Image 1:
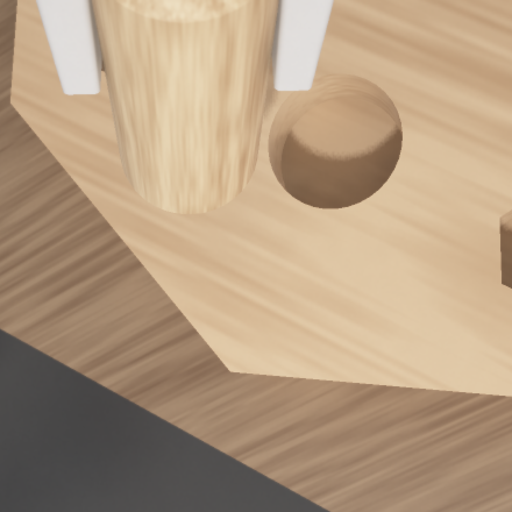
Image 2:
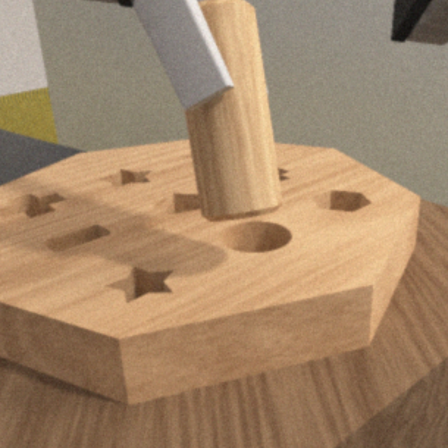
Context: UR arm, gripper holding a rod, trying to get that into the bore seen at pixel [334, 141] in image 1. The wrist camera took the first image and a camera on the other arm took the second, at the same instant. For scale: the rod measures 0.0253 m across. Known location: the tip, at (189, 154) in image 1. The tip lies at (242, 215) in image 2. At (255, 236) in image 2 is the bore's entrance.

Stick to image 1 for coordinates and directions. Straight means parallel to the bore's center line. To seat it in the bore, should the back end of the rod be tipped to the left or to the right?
left
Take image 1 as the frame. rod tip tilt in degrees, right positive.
-14
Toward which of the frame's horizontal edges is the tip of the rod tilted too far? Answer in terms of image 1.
Toward the bottom edge
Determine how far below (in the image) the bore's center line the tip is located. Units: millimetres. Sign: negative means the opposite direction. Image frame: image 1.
+5.4
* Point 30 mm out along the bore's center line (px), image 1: (314, 96)
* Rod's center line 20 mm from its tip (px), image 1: (187, 97)
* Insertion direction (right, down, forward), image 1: [0.26, -0.04, 0.96]
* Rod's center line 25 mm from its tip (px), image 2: (230, 134)
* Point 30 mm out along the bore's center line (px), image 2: (253, 156)
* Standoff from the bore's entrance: 19.2 mm
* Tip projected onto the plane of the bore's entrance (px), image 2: (244, 269)
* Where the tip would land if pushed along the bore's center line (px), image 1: (213, 176)
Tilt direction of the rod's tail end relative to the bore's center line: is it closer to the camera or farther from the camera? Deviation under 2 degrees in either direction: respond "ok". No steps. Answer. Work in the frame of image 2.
Farther
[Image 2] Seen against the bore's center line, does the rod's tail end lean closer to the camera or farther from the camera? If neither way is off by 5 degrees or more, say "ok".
Farther
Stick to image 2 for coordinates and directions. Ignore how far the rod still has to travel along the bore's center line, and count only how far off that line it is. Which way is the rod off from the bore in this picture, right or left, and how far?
Left, 4.0 mm
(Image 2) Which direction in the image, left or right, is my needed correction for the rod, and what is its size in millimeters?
Right, 4.0 mm
